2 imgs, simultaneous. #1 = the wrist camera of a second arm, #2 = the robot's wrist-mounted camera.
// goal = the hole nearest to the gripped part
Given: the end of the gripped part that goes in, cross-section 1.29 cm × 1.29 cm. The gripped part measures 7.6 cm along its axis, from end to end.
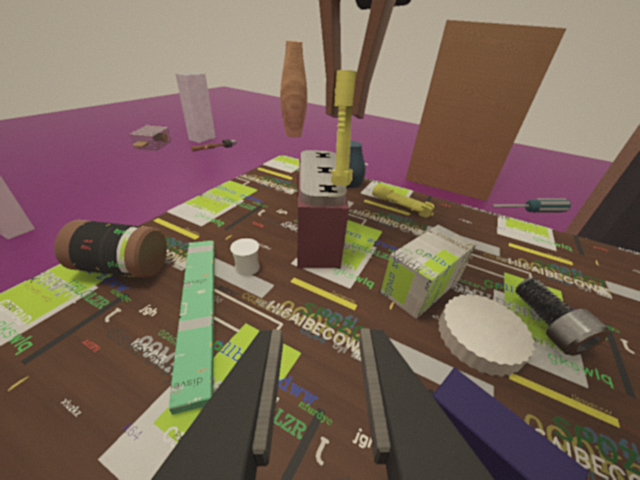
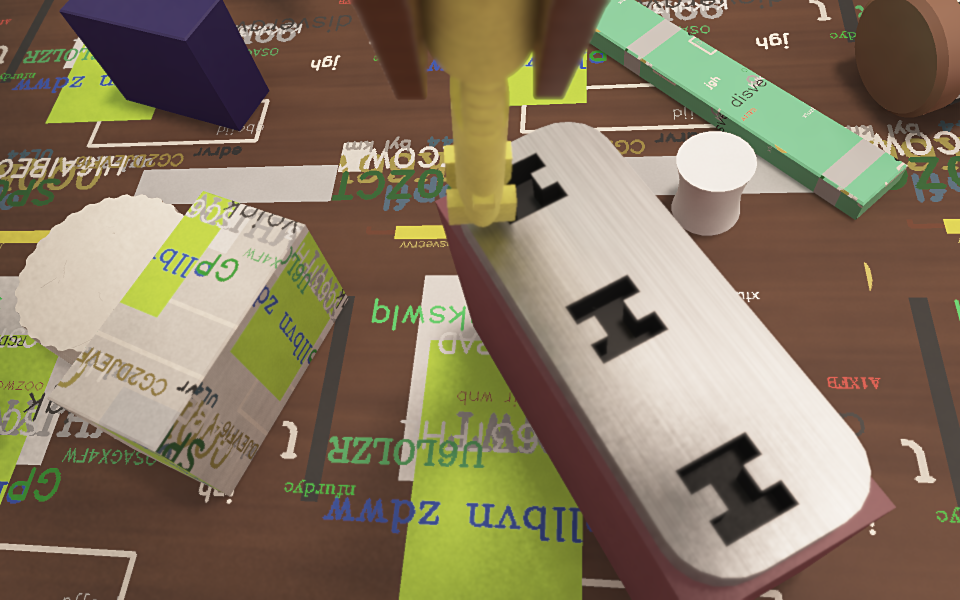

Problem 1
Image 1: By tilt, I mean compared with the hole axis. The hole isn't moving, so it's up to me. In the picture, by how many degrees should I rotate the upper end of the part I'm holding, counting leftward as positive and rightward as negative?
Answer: -3.0°
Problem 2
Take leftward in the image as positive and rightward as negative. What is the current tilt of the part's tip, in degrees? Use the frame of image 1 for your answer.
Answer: -3.0°
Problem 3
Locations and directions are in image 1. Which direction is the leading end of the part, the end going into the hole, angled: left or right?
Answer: right
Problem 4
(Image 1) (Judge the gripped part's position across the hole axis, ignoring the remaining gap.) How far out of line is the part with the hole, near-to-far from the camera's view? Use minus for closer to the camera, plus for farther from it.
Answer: +2 mm
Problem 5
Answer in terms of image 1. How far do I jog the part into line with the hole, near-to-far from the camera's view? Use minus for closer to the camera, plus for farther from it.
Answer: -2 mm
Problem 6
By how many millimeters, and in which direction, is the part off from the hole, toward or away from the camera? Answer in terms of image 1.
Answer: 2 mm away from the camera
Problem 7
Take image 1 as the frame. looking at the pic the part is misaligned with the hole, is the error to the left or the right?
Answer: to the right
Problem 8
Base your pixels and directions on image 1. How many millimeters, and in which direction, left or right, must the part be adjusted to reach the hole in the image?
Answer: 10 mm, left
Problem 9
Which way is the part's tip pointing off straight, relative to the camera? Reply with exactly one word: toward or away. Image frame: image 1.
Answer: toward
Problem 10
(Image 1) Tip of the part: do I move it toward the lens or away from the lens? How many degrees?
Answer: Away from the lens, 14.0°
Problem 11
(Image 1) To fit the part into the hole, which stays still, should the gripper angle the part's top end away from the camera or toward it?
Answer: Angle the top end 14.0 degrees toward the camera.
